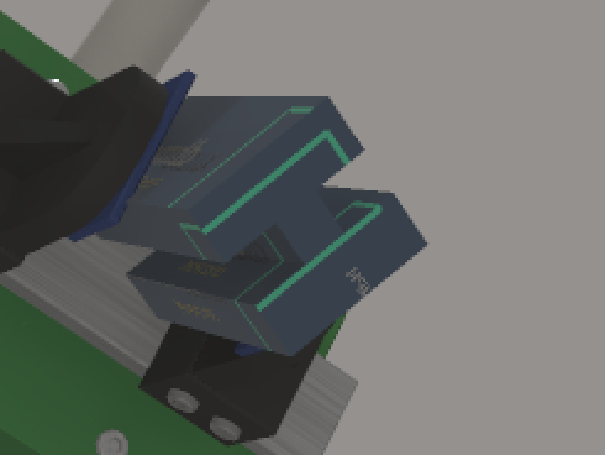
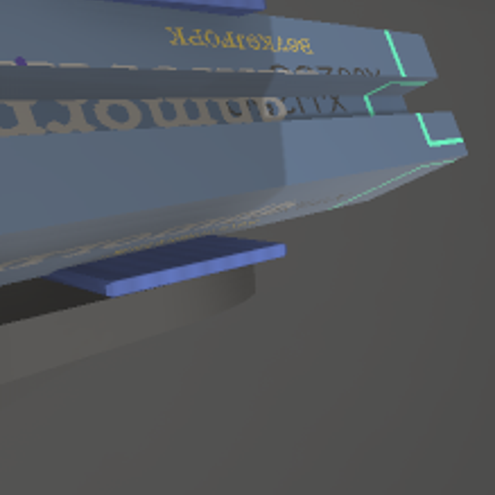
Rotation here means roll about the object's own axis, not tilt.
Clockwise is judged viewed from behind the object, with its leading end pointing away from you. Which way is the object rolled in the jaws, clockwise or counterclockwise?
counterclockwise
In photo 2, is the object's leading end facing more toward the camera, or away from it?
away
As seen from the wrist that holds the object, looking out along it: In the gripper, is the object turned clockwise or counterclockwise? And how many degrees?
19° counterclockwise
